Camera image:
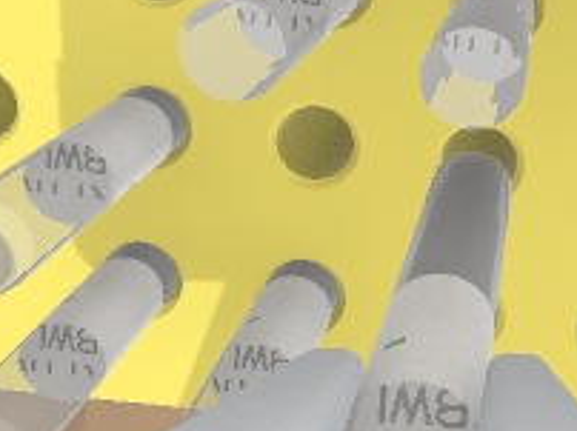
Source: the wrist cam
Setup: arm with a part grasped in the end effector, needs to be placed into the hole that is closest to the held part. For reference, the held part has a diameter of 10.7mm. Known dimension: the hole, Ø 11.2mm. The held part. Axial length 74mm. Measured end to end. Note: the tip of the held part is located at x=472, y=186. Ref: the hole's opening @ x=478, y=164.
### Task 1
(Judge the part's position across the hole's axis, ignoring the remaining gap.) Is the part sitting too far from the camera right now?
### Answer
No
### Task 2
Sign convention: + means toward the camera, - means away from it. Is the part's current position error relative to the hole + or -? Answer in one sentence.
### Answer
The error is +.
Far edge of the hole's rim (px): x=470, y=199
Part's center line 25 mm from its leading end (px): x=452, y=270
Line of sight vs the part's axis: 22°
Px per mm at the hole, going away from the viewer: 6.5
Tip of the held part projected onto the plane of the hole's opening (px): x=478, y=157
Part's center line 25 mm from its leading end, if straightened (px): x=452, y=270
